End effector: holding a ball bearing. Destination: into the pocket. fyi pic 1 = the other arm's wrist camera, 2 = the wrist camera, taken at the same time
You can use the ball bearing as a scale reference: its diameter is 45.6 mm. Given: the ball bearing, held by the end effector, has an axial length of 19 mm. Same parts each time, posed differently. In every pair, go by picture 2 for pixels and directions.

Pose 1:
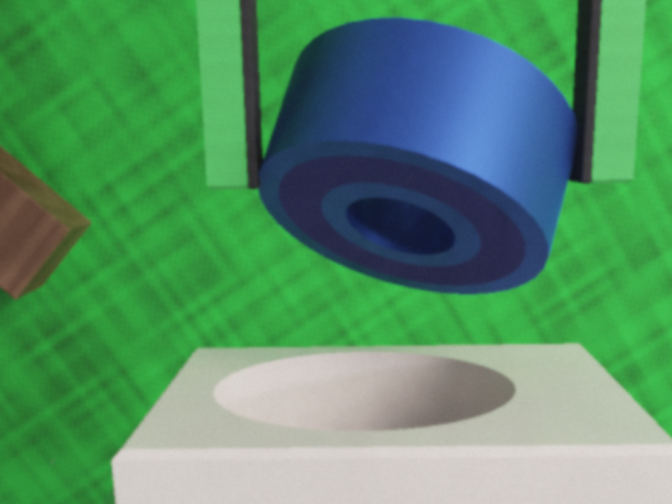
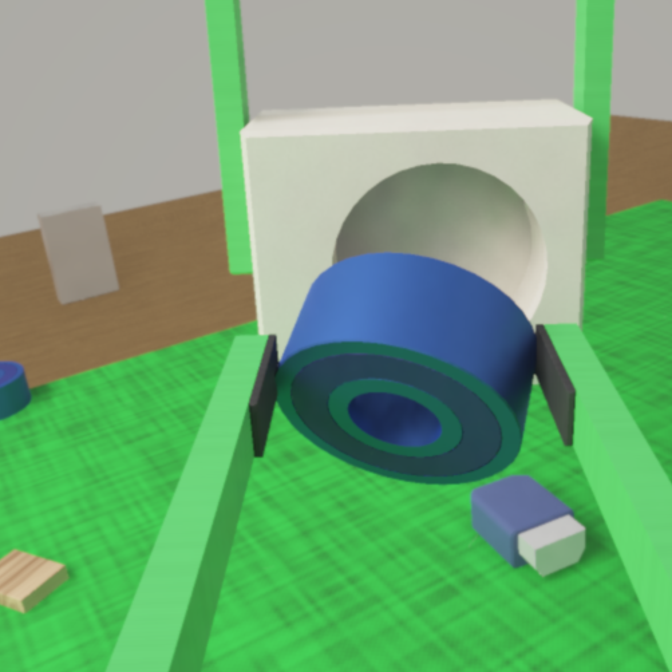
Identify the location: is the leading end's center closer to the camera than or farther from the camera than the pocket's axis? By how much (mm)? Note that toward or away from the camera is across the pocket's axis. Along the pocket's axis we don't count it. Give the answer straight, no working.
Farther, 4.7 mm
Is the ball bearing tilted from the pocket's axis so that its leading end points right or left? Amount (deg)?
Right, 21 deg
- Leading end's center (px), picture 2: (418, 335)
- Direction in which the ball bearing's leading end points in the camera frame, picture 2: [0.25, -0.76, 0.60]

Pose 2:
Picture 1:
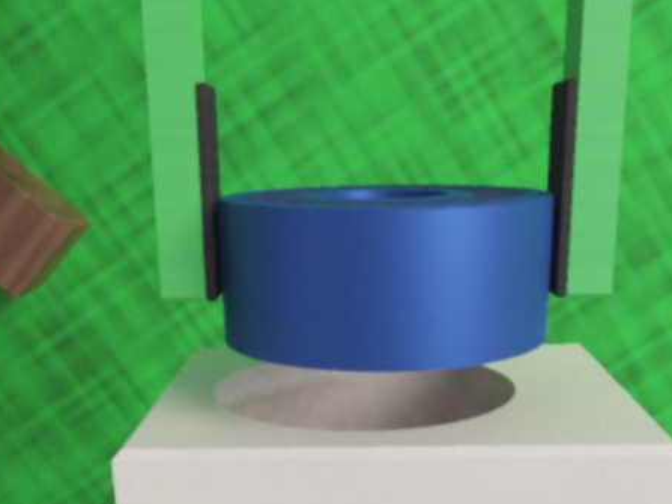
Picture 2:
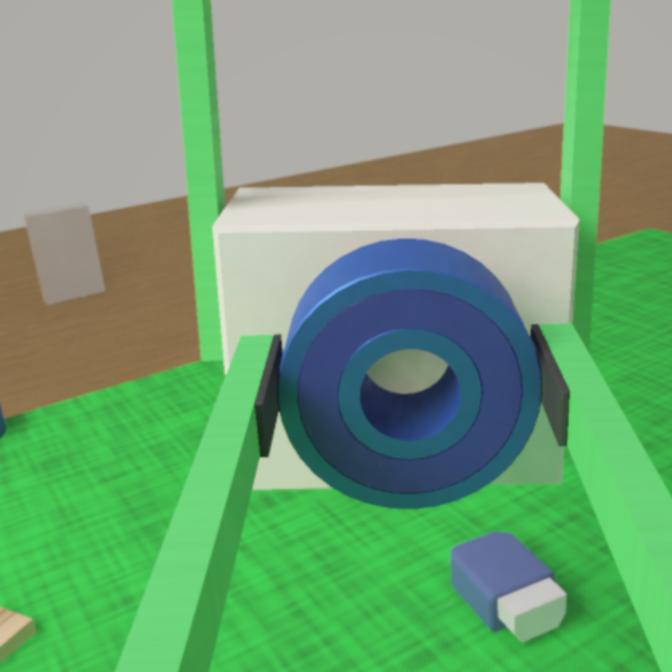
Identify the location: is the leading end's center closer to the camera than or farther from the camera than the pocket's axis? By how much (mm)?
Closer, 8.2 mm
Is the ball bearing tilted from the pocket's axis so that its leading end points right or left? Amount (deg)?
0 deg
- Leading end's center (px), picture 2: (405, 352)
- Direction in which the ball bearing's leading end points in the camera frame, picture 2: [-0.02, -0.34, 0.94]

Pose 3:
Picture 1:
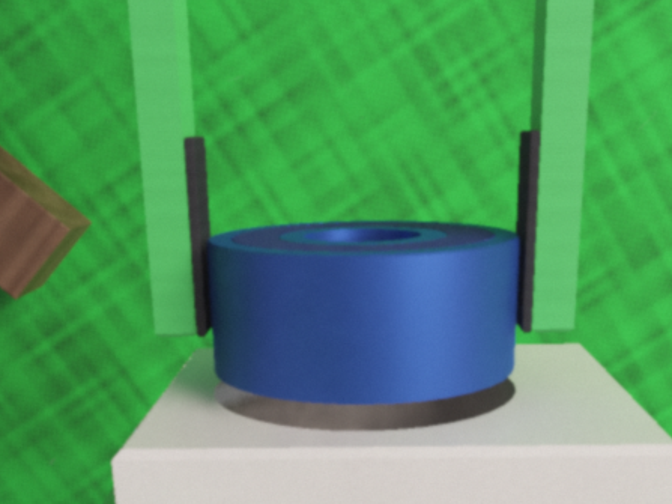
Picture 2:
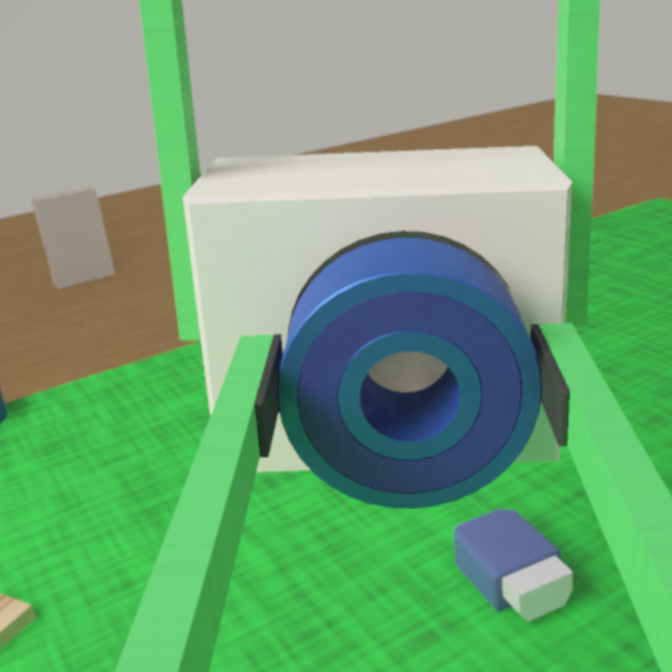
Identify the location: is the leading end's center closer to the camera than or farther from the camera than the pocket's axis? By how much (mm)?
0.0 mm
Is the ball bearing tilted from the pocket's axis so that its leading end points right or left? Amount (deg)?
0 deg
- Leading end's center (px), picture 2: (405, 351)
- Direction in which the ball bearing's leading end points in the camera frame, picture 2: [-0.02, -0.37, 0.93]

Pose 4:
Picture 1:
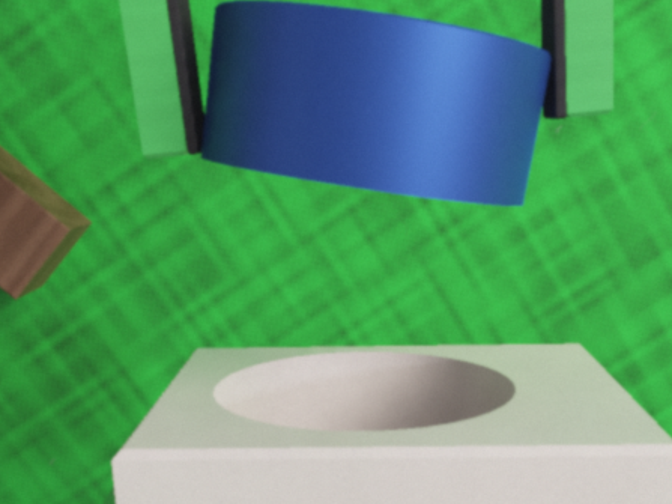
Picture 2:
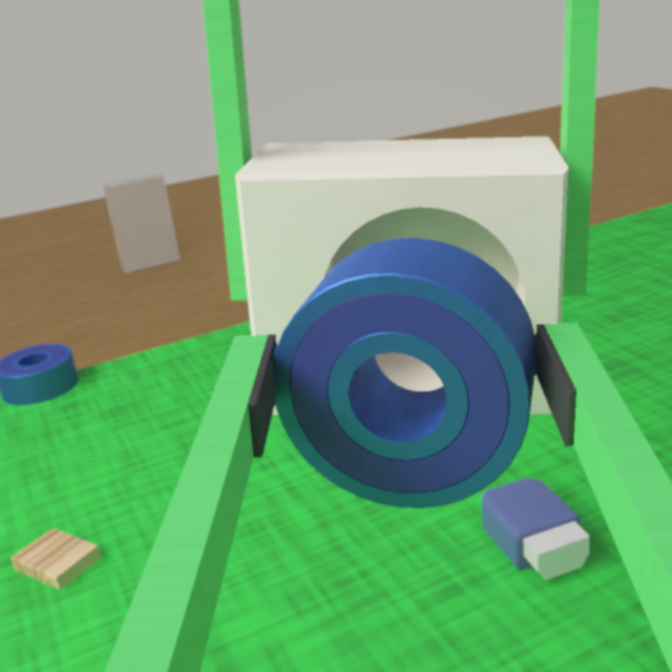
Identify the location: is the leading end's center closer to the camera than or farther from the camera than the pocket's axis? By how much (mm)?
Closer, 2.8 mm
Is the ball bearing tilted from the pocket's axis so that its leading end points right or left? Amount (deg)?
Right, 9 deg
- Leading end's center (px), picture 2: (417, 351)
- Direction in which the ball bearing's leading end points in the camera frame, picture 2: [0.21, -0.38, 0.90]

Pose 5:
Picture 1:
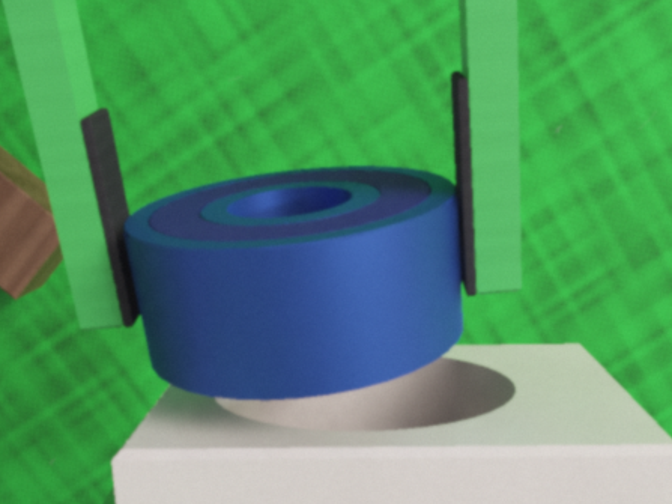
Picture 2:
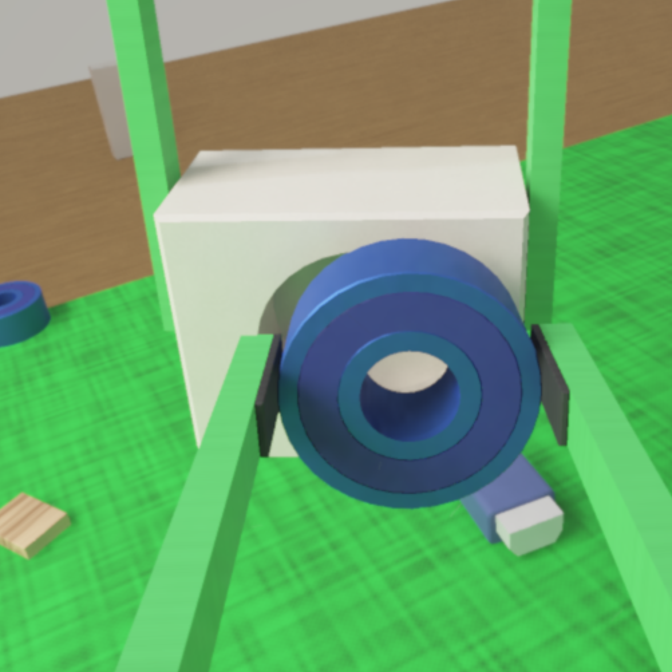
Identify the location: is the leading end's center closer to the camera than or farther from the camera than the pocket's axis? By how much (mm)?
Closer, 7.2 mm
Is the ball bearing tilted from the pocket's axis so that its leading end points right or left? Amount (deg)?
Left, 3 deg
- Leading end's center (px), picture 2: (405, 351)
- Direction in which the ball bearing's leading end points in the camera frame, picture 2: [-0.02, -0.37, 0.93]
